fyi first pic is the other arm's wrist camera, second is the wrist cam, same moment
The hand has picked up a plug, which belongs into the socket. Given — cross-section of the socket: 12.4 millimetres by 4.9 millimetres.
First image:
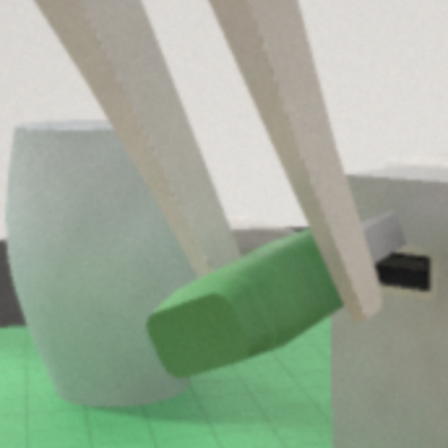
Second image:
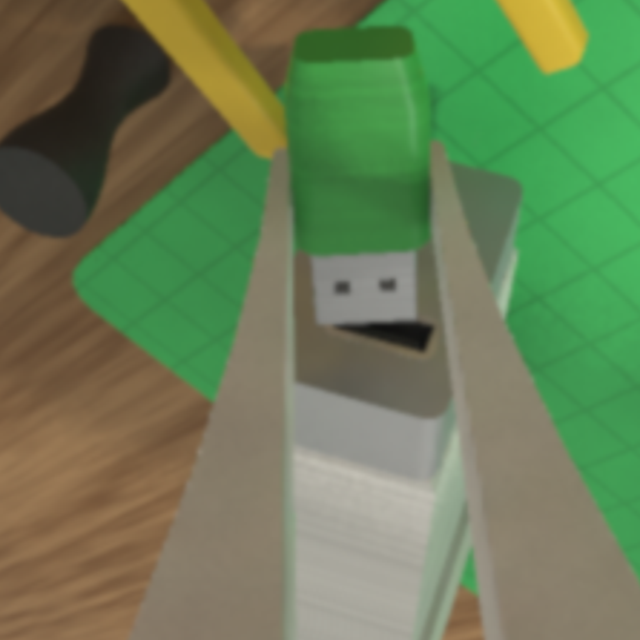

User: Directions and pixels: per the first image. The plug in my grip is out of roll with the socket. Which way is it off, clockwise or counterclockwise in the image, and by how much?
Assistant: Counterclockwise, by 20°.
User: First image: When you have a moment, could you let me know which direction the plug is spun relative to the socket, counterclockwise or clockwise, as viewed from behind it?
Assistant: Counterclockwise
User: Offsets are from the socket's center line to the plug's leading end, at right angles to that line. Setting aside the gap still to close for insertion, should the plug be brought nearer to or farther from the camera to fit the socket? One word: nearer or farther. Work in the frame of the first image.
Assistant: farther
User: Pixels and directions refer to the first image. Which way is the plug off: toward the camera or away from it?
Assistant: Toward the camera, 2.6 mm.
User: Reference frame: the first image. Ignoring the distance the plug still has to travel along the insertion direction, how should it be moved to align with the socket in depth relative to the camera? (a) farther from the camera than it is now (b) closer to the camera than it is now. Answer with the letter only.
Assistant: a
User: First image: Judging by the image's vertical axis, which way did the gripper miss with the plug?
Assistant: Up
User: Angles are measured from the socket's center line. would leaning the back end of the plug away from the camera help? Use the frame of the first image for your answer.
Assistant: yes
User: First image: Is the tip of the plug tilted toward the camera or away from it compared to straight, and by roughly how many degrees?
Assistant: Away from the camera, 5°
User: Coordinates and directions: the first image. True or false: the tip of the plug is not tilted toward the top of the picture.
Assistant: False
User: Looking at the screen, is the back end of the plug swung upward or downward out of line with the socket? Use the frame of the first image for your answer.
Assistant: downward
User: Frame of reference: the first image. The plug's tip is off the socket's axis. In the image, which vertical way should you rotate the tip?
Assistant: Down
